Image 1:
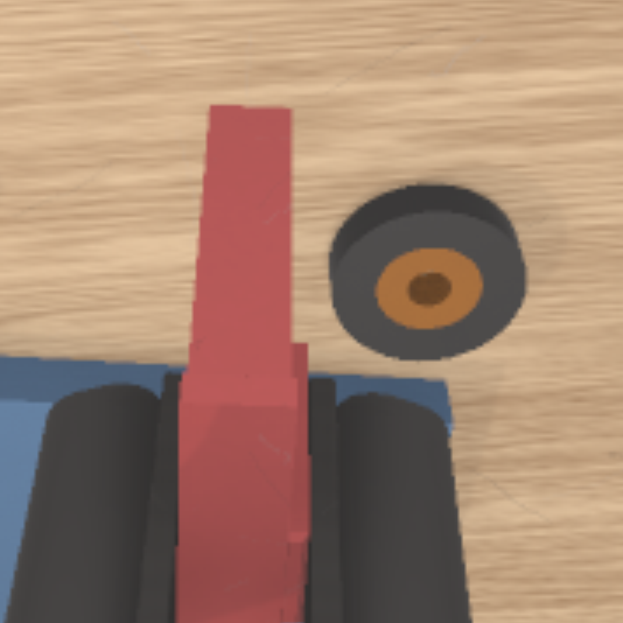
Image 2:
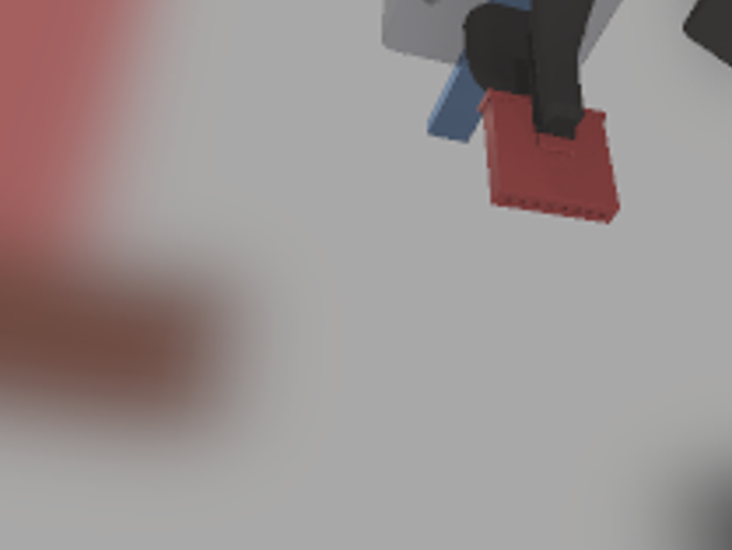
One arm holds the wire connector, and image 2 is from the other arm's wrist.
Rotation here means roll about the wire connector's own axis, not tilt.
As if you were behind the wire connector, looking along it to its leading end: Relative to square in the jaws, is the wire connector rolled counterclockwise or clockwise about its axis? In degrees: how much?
0°

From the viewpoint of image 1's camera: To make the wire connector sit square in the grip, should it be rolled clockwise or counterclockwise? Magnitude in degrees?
0°

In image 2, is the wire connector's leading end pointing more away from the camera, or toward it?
toward
